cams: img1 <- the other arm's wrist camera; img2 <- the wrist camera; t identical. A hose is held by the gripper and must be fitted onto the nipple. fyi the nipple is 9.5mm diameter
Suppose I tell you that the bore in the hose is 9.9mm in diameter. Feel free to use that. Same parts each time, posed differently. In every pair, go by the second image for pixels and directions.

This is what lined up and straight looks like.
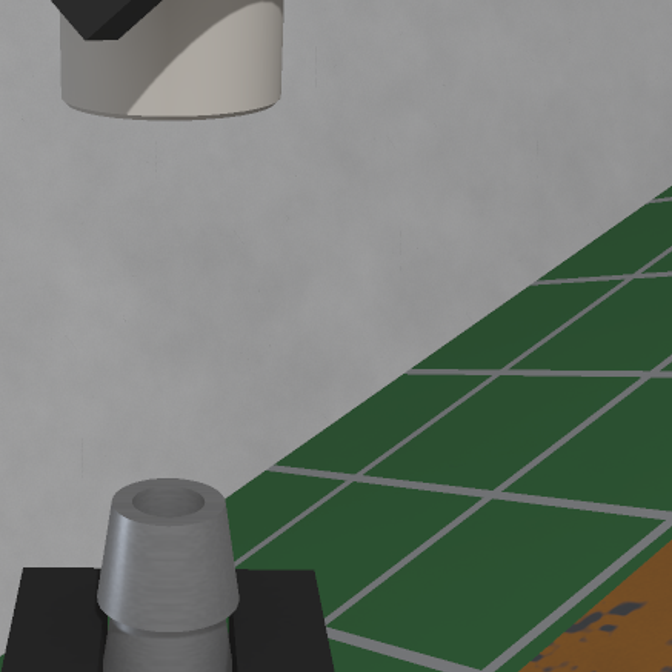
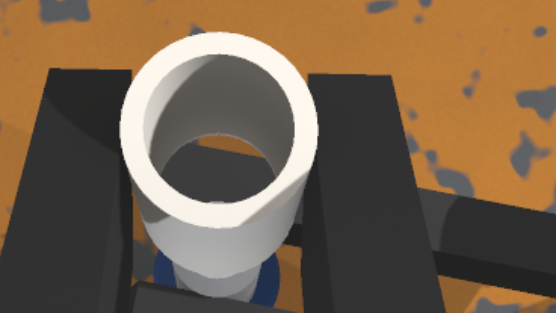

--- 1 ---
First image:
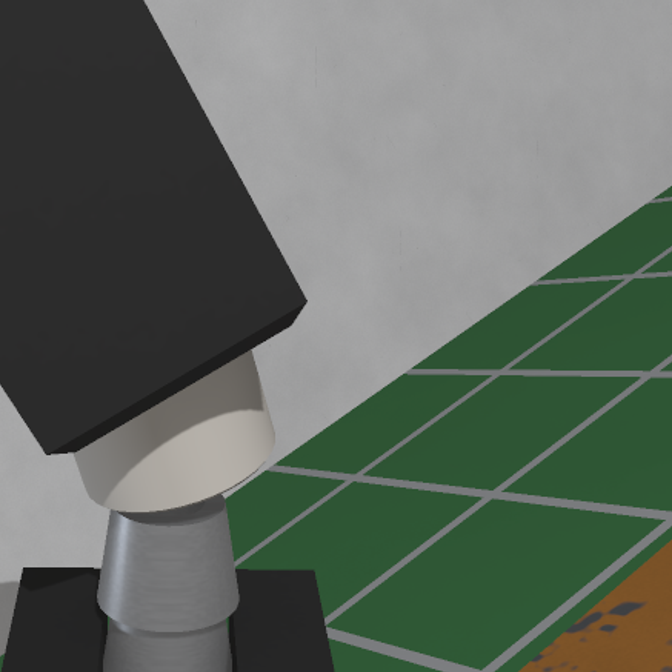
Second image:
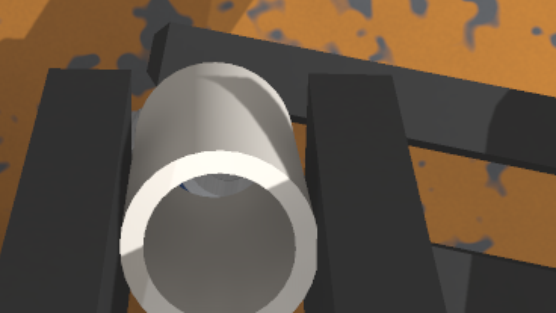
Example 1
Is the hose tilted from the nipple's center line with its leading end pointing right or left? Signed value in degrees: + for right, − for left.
0
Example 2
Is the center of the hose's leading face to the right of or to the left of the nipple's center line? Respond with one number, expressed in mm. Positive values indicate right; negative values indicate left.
-1.2
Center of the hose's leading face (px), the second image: (214, 138)
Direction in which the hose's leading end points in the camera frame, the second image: [0.02, -0.12, 0.99]

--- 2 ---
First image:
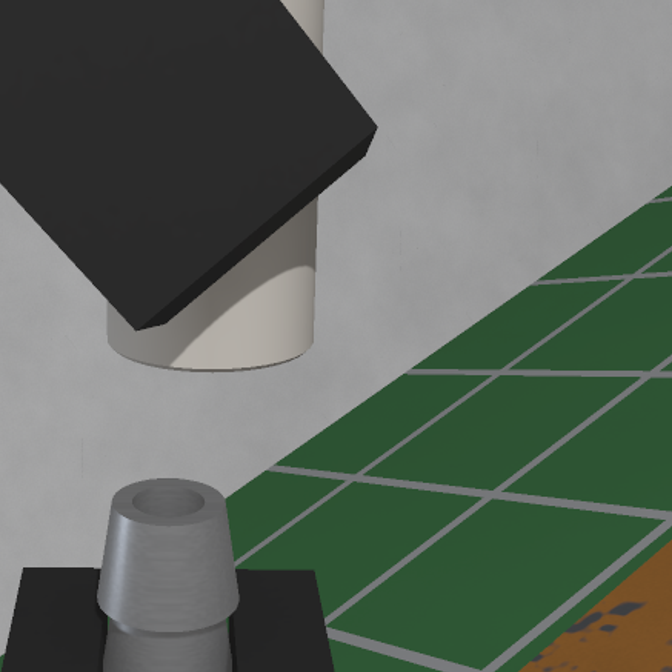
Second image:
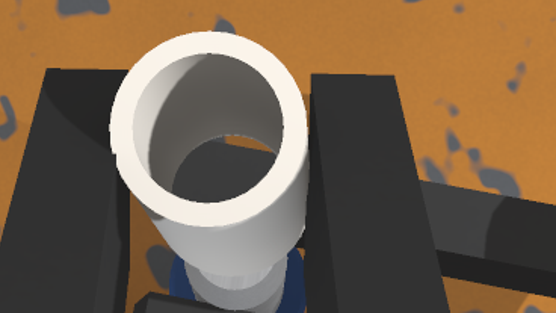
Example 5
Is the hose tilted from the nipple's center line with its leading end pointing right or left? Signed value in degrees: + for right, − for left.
+3
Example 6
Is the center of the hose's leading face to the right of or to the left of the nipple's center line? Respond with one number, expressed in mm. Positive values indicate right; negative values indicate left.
0.0
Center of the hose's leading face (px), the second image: (231, 195)
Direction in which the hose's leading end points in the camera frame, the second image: [0.10, 0.35, 0.93]
